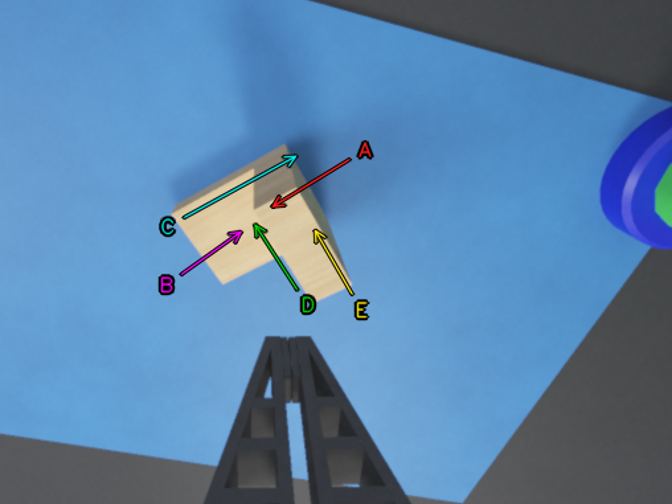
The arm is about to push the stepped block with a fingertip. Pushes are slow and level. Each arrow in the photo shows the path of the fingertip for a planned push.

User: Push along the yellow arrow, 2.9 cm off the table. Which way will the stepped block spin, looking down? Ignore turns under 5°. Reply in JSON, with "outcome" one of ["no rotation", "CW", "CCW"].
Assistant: {"outcome": "CCW"}
